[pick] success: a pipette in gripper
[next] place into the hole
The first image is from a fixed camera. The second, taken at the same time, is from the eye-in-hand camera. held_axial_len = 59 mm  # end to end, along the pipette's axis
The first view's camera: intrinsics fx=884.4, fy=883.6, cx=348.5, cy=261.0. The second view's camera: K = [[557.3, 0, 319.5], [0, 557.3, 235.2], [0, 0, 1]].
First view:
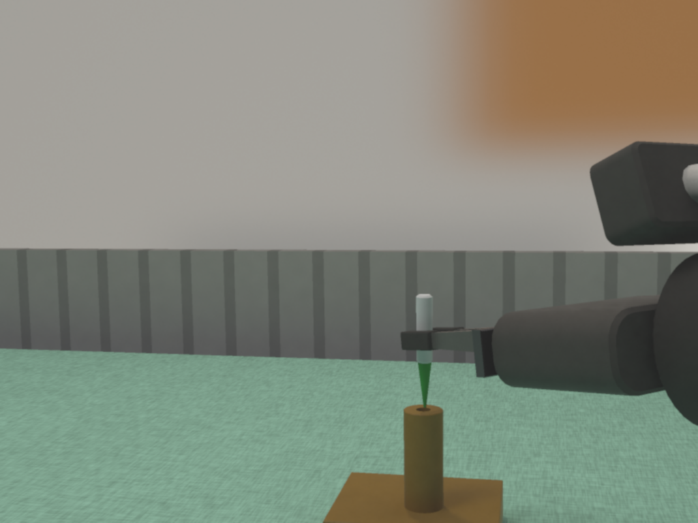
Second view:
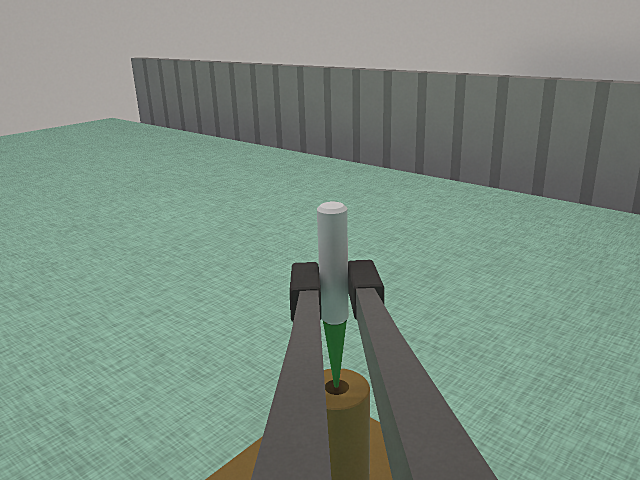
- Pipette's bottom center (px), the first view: (424, 407)
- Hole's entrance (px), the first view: (423, 409)
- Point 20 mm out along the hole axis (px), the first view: (423, 371)
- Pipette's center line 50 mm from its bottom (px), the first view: (424, 312)
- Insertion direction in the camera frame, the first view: [0.01, 0.99, 0.10]
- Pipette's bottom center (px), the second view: (336, 386)
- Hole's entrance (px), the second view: (336, 387)
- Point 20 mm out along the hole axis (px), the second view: (335, 331)
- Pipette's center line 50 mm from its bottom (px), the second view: (332, 236)
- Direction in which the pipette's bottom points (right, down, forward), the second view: [0.03, 0.93, 0.37]
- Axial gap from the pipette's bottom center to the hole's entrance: 1.6 mm
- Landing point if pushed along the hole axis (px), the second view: (336, 390)
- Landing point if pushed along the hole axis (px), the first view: (424, 410)
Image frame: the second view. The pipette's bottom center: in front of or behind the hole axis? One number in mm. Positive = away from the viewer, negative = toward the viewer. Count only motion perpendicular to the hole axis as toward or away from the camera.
-1.6
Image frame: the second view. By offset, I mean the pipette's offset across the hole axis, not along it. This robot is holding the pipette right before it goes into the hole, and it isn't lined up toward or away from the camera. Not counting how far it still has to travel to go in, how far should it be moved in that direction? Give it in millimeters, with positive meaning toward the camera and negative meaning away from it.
-1.6 mm
